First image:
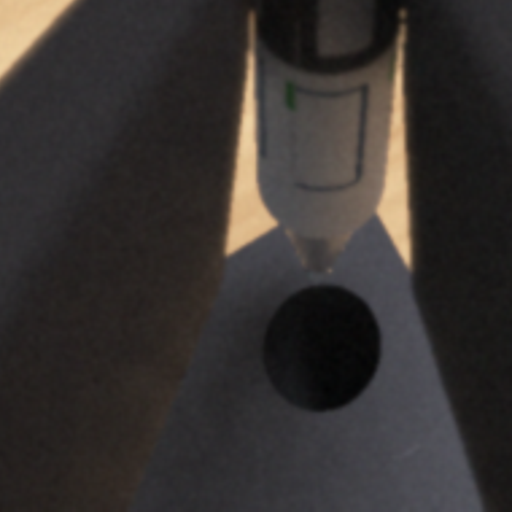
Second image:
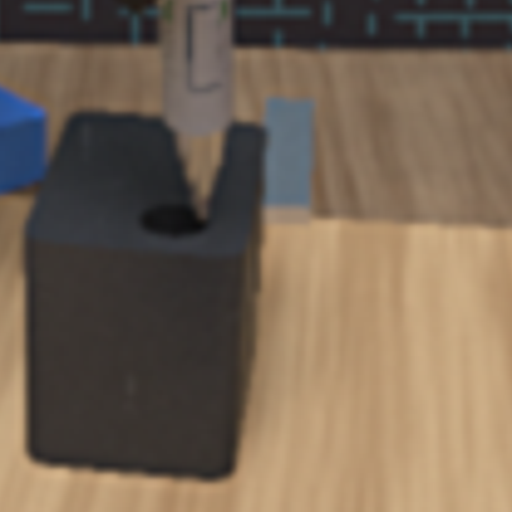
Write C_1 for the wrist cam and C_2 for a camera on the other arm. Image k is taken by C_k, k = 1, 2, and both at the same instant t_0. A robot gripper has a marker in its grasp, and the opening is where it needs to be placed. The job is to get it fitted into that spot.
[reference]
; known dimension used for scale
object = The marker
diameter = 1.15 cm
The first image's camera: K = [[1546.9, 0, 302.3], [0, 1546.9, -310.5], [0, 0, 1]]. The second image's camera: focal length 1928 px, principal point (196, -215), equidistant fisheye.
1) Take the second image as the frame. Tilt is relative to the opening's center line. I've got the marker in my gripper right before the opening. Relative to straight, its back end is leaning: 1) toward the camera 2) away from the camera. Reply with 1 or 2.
1
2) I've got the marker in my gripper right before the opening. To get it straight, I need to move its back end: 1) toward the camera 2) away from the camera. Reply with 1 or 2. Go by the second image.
2
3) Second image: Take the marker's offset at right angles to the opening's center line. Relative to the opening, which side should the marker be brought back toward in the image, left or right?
Left
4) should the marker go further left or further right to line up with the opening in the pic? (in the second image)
further left
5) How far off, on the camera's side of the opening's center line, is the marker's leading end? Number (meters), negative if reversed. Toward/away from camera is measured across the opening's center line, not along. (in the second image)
0.0032
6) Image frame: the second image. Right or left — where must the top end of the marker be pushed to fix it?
It must be pushed to the right.
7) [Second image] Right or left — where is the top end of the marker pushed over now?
It is pushed over to the left.
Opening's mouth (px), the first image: (321, 346)
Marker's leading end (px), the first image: (317, 279)
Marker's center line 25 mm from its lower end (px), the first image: (321, 165)
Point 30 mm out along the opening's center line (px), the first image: (246, 250)
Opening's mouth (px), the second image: (174, 220)
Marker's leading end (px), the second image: (202, 216)
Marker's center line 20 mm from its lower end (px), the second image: (199, 126)
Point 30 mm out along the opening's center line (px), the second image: (179, 63)
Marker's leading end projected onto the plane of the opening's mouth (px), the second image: (201, 230)
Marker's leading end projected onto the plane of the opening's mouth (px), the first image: (323, 287)
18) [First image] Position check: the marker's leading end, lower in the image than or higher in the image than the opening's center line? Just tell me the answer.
Higher
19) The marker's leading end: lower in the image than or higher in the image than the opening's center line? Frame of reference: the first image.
Higher
